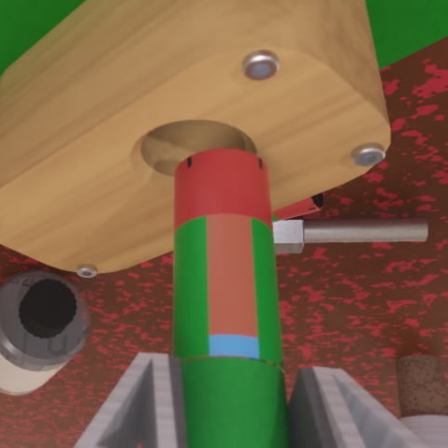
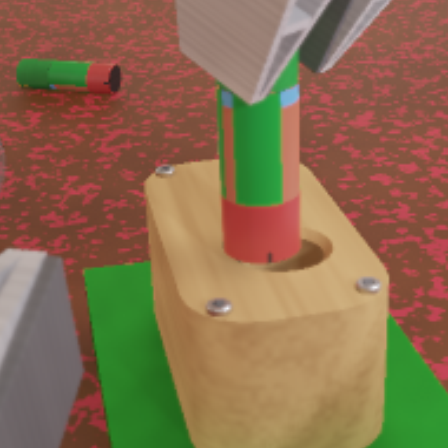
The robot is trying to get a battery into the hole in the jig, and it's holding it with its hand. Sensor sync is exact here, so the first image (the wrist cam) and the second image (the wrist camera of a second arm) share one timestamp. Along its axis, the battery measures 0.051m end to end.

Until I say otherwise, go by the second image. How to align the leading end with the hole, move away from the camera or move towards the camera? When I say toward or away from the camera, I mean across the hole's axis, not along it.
away
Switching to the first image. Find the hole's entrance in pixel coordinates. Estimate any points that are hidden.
(192, 158)
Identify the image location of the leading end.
(220, 173)
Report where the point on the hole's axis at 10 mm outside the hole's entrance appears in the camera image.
(192, 213)
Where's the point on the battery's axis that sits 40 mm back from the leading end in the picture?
(229, 436)
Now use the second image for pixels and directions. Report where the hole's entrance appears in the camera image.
(281, 247)
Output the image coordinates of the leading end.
(261, 247)
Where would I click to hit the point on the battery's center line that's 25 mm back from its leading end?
(258, 119)
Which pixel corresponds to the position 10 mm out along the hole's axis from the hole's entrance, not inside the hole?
(280, 199)
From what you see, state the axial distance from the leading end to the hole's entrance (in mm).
1.7 mm
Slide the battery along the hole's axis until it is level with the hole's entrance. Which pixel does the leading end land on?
(262, 255)
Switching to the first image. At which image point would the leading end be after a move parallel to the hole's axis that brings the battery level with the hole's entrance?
(220, 164)
